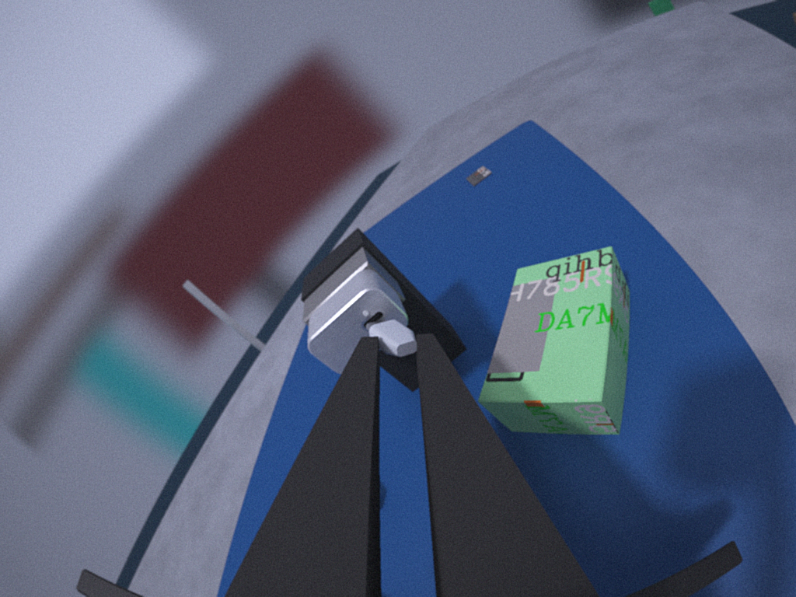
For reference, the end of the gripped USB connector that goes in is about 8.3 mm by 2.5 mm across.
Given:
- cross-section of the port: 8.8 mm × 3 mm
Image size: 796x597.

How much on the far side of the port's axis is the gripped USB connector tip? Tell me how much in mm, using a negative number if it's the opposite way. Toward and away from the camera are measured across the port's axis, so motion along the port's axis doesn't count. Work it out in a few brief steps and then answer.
Tip at (376, 324), port at (373, 320)
Gap along the axis ≈ 2.3 mm
Pushed straight in, it lands at (375, 321)
Its miss has a component of 1.7 px away from the camera
Scale that way ≈ 2.3 px/mm
Offset = 1.7 / 2.3 = 0.7 mm
=> +0.7

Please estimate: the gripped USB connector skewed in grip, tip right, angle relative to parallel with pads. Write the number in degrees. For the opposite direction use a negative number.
-25

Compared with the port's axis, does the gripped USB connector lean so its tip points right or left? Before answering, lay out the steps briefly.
Tip at (376, 324)
20 mm back along its center line: (400, 343)
If it were straight, that would be at (384, 354)
The difference has a component of 18.2 px right
At about 3.11 px/mm, that's 18.2 / 3.11 = 5.9 mm
Its back end leans asin(5.9 / 20) = 17° that way, so its tip points left
=> left

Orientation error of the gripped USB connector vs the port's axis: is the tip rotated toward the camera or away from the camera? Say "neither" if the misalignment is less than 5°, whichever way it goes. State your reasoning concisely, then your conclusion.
Tip at (376, 324)
20 mm back along its center line: (400, 343)
If it were straight, that would be at (384, 354)
The difference has a component of 5.7 px toward the camera
At about 2.53 px/mm, that's 5.7 / 2.53 = 2.3 mm
Its back end leans asin(2.3 / 20) = 7° that way, so its tip points away from the camera
=> away

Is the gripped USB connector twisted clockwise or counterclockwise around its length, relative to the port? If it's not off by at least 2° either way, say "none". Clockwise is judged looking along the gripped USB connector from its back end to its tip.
clockwise

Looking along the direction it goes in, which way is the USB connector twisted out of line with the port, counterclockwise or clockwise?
It's twisted 38° clockwise out of line.

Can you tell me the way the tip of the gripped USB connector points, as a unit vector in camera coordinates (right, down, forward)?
[-0.45, -0.21, 0.86]

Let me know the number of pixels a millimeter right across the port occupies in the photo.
2.7

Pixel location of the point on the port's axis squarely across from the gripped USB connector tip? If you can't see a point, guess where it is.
(374, 323)

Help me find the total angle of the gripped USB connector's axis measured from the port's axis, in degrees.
18°
